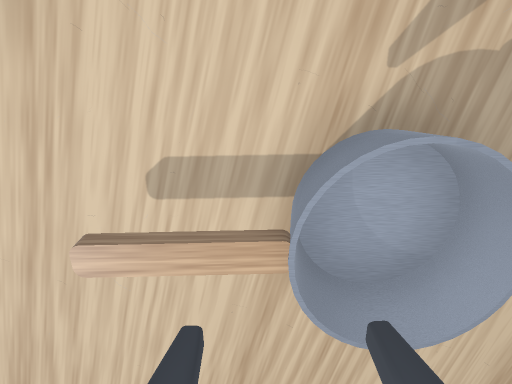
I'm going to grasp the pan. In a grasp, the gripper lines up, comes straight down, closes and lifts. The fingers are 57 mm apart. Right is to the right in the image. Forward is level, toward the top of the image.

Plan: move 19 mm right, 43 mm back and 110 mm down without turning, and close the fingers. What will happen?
It swings in the fingers, since they grip too far from its center of mass.
